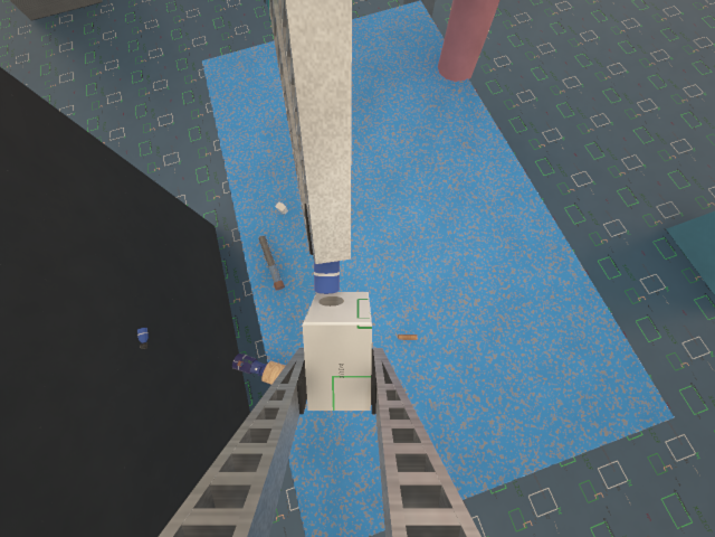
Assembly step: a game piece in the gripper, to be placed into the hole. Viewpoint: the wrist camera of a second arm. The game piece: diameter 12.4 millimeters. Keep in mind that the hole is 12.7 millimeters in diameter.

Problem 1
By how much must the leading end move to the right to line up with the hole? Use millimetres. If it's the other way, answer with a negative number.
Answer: +2.1
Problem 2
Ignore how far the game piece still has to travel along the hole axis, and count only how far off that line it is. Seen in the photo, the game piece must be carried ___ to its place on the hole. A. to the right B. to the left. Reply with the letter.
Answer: A
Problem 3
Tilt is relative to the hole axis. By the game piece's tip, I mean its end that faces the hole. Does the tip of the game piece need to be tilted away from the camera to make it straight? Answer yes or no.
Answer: yes
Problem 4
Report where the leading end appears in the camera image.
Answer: (326, 290)
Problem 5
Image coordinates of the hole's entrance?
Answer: (331, 301)
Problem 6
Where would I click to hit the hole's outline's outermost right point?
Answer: (344, 300)
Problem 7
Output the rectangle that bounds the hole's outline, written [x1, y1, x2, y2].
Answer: [318, 296, 344, 306]
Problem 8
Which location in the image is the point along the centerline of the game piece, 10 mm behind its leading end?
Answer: (326, 271)
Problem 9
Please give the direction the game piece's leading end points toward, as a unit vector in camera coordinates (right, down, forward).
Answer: [-0.01, 0.99, 0.17]
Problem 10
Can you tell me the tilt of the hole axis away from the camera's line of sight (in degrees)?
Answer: 67
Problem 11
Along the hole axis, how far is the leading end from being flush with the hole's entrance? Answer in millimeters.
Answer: 5.6 mm
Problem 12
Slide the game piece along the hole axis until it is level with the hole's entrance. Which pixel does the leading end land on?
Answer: (327, 301)
